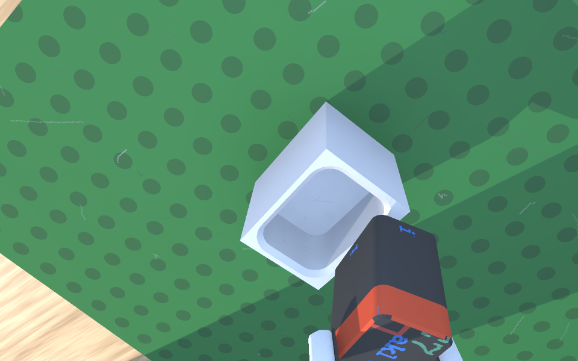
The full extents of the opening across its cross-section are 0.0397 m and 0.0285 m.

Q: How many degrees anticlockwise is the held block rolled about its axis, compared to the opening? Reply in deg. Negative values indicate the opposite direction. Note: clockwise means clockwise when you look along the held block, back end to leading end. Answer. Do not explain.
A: 16
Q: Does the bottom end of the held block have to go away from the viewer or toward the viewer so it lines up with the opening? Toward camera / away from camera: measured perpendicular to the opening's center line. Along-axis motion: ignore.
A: toward
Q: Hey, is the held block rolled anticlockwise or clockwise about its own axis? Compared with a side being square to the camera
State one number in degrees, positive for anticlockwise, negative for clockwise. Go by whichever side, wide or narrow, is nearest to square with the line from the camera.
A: -30
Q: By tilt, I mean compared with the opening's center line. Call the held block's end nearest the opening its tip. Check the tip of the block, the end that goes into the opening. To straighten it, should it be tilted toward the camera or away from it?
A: Away from it
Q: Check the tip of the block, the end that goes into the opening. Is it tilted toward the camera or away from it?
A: Toward the camera
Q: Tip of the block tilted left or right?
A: Right
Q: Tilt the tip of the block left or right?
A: Left
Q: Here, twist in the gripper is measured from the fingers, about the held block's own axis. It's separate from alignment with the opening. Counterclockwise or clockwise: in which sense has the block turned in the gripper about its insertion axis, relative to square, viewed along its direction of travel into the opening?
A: Clockwise
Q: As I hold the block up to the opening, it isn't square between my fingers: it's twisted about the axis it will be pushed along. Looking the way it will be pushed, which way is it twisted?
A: Clockwise
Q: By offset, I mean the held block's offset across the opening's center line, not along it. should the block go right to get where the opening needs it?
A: no
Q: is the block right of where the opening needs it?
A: yes
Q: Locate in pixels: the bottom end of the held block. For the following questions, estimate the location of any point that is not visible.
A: (382, 254)
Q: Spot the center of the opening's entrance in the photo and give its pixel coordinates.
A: (321, 226)
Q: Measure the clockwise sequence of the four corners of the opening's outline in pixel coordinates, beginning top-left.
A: (327, 164), (393, 212), (317, 279), (254, 239)
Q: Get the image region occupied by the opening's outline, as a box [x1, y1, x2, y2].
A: [254, 164, 393, 279]
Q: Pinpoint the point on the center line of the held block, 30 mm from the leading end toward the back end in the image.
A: (385, 332)
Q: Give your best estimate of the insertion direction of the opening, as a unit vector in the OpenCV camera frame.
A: [0.07, -0.52, 0.85]
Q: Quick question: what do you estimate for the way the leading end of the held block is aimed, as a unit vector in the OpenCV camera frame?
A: [0.14, -0.61, 0.78]
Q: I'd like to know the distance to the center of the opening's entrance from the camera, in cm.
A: 15.2 cm
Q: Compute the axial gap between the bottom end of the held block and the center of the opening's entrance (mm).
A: 5 mm
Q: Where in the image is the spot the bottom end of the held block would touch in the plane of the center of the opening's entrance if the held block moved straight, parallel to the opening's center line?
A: (381, 245)
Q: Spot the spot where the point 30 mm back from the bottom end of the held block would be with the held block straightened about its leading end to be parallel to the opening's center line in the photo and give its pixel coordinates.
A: (394, 324)
